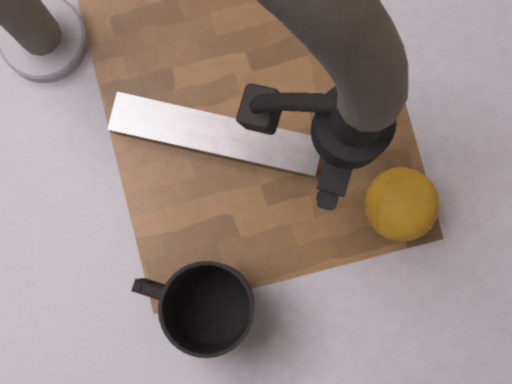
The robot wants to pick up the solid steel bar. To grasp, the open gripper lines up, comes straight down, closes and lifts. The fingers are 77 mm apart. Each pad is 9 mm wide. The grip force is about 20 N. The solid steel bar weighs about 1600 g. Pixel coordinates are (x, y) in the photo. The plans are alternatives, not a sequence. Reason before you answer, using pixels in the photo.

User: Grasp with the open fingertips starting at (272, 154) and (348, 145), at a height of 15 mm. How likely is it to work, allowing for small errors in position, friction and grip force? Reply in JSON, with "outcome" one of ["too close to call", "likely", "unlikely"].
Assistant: Way in: a finger hits the solid steel bar at (272, 150).
Answer: {"outcome": "unlikely"}

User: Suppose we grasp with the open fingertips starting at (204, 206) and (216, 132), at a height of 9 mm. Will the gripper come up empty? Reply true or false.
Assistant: Way in: a finger hits the solid steel bar at (218, 129).
Answer: true
